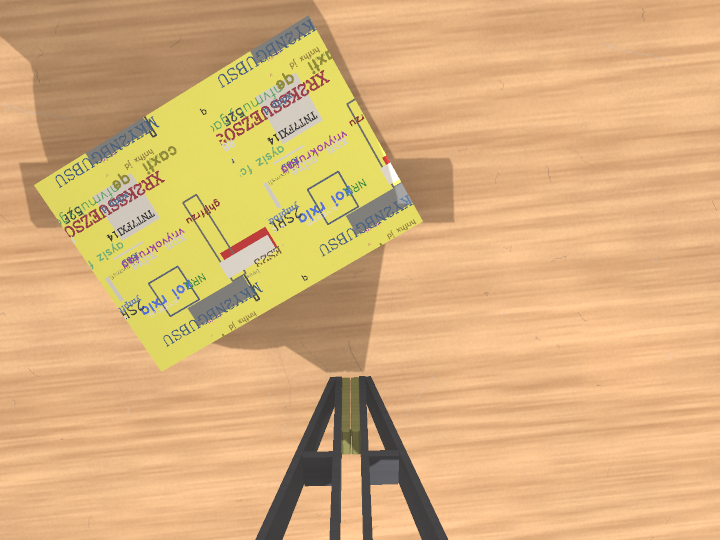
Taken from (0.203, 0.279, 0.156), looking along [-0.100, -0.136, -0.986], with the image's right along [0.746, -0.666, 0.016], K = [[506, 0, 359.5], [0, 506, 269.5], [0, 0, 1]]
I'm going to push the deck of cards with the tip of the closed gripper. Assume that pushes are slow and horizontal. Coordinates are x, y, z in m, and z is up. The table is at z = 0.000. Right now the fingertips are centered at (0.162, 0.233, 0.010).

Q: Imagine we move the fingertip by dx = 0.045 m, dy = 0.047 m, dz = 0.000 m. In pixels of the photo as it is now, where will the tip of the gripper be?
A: (357, 172)

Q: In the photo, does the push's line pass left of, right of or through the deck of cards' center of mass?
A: Right of it

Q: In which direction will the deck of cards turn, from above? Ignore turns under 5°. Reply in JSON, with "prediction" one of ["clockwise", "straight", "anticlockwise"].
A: {"prediction": "anticlockwise"}
